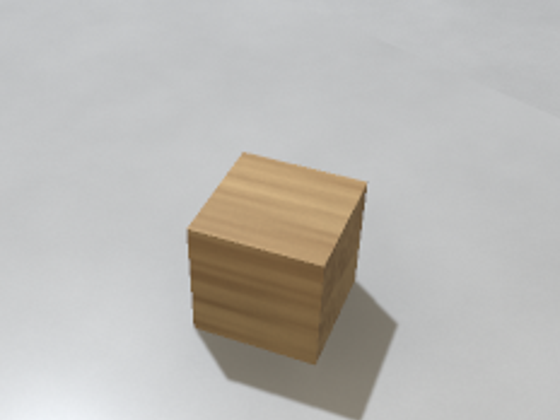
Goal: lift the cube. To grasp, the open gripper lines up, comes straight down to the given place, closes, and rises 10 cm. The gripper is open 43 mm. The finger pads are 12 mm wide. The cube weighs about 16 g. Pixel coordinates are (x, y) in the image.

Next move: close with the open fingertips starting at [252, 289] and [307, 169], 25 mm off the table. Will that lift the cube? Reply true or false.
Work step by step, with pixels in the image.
Way in: clear.
The fingers overlap it by 6 mm from their tips.
Width at the pads: 30 mm
Once gripped, the pads press on it about 5° from head-on.
Weight: about 16 g
Center of mass: [278, 256], 1 mm horizontally from the middle of where it's gripped
The pads can hold that.
Answer: true
